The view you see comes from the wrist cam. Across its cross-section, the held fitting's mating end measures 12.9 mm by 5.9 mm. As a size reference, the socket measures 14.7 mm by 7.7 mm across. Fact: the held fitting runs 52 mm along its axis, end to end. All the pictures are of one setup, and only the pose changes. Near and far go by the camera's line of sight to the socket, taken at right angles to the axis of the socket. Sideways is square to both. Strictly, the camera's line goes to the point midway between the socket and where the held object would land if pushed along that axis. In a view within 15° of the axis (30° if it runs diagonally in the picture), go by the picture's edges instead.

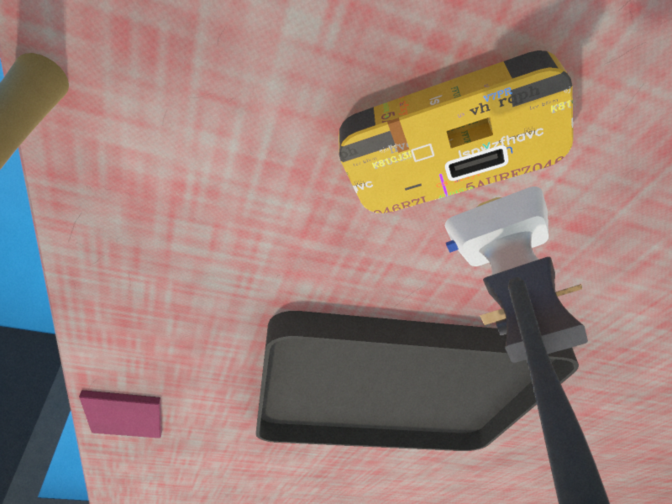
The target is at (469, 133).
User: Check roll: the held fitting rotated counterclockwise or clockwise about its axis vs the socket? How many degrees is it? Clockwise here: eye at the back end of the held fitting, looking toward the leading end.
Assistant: counterclockwise, 6 degrees
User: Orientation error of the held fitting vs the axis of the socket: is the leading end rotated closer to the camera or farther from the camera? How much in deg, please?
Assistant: farther, 3 degrees
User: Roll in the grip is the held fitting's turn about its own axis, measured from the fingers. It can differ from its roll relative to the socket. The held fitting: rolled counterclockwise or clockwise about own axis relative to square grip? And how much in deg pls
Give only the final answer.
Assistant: counterclockwise, 5 degrees
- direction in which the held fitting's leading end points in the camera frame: [-0.03, -0.71, 0.71]
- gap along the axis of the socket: 29 mm

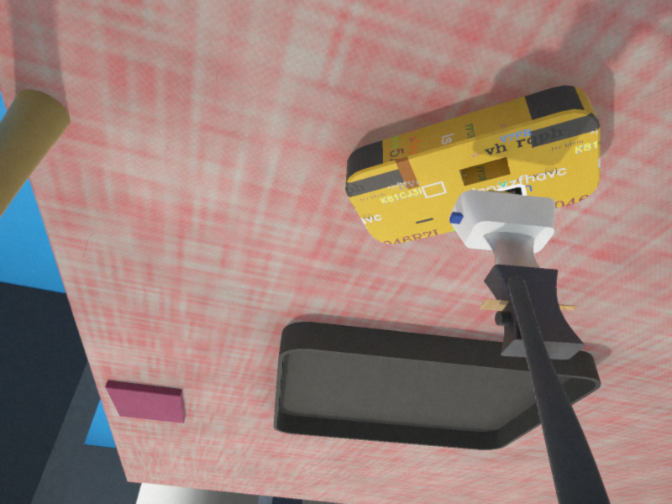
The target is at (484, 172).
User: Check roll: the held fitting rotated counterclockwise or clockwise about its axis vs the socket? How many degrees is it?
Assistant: clockwise, 32 degrees
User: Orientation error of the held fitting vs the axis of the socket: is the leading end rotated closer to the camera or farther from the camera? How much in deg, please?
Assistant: 0 degrees
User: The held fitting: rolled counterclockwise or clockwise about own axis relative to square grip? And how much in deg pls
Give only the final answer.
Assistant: clockwise, 30 degrees
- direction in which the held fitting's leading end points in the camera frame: [-0.01, -0.79, 0.62]
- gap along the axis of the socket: 10 mm

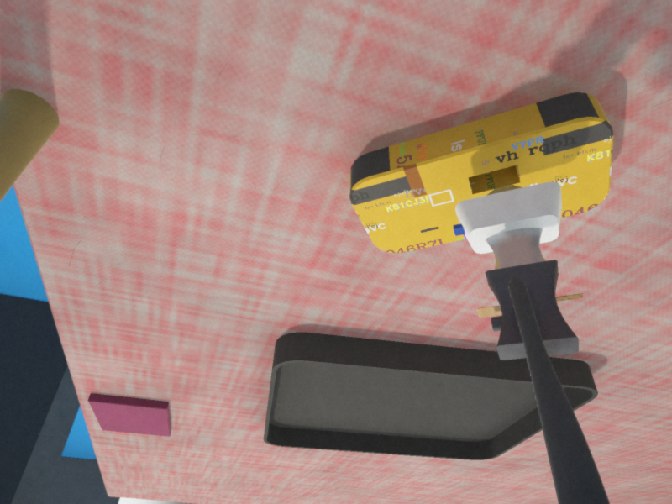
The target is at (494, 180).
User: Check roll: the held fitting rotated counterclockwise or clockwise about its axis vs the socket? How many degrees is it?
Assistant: 0 degrees
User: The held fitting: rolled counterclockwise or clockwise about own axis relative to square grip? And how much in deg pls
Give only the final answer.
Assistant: 0 degrees
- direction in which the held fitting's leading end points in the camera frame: [0.06, -0.80, 0.60]
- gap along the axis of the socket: 5 mm

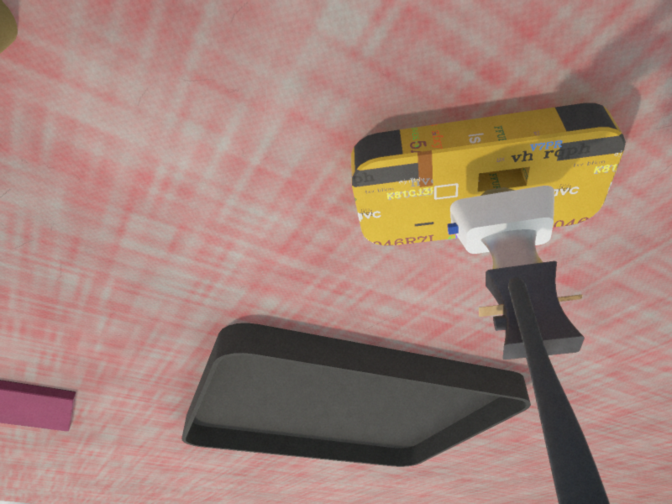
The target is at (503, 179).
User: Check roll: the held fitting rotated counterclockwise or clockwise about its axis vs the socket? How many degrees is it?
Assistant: counterclockwise, 3 degrees
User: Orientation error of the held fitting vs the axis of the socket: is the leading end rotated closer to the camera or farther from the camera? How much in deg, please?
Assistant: 0 degrees
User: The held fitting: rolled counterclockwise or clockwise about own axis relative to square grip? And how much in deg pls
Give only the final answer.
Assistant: clockwise, 9 degrees
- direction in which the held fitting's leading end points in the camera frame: [-0.01, -0.79, 0.62]
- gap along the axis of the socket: 3 mm
